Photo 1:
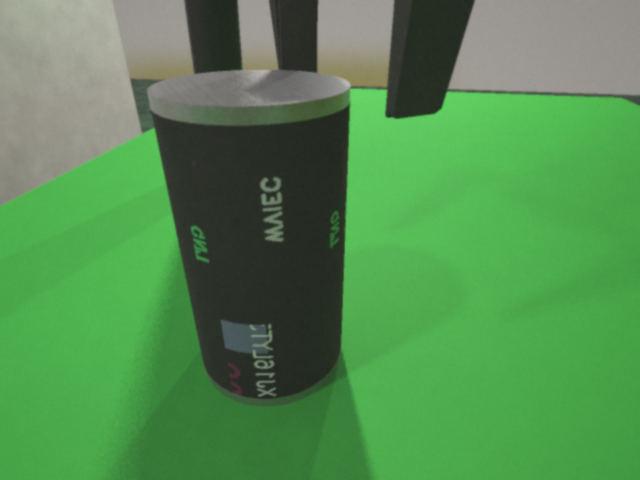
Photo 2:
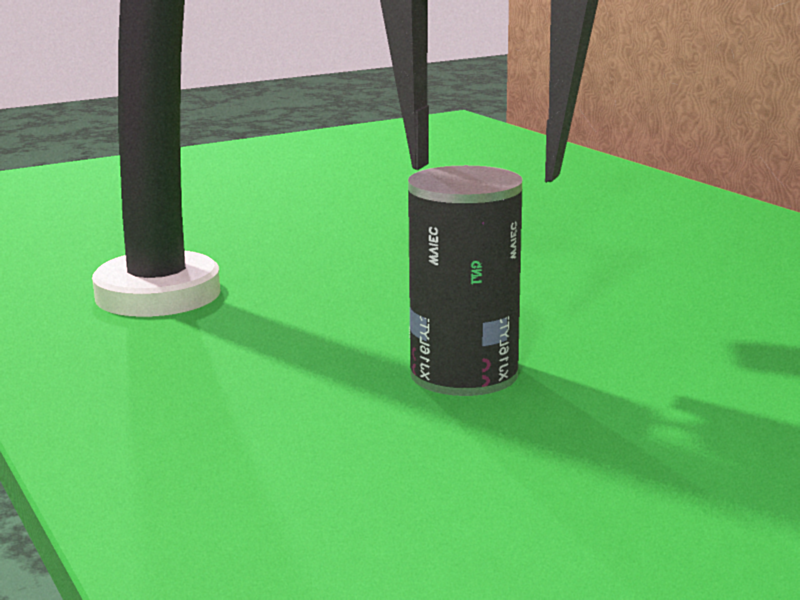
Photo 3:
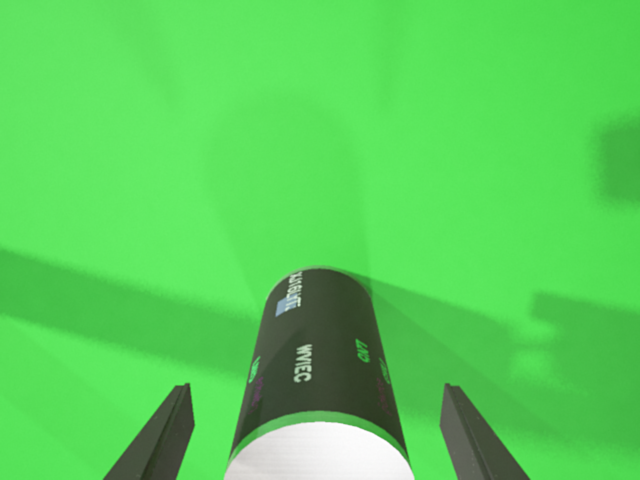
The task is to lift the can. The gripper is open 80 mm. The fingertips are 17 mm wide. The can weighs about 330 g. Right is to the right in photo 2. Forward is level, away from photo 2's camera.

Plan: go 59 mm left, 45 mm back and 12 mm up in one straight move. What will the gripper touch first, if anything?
The can
